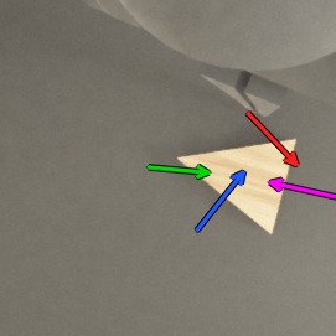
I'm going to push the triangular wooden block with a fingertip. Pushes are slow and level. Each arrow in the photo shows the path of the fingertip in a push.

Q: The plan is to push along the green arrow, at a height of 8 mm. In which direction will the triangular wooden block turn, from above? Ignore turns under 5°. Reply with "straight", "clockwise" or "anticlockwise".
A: clockwise
